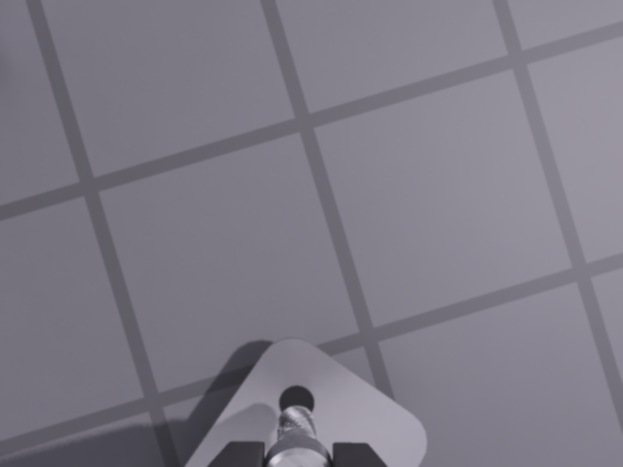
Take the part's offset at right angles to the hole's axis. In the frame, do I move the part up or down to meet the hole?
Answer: up

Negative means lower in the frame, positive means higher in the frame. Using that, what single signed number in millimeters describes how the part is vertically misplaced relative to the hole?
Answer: -0.7 mm

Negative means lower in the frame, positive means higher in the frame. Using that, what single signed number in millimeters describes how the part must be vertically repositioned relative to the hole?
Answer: +0.7 mm

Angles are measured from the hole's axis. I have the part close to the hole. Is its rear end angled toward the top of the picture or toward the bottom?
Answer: Bottom
